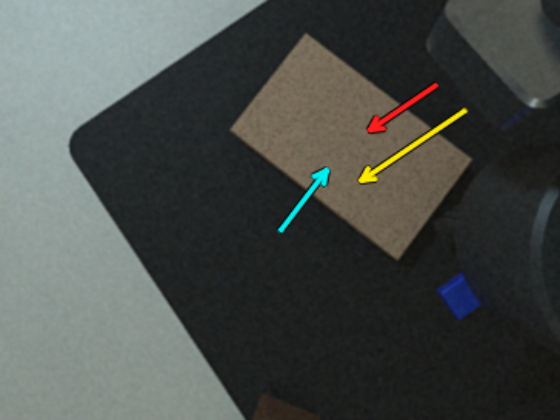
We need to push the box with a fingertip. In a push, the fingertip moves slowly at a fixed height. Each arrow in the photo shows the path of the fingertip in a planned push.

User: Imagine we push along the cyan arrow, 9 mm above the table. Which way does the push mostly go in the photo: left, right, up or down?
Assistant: up

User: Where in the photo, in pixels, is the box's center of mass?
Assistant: [347, 145]

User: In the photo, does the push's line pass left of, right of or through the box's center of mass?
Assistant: Through it

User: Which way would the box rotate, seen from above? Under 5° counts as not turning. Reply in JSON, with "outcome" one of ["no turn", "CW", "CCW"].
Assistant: {"outcome": "no turn"}
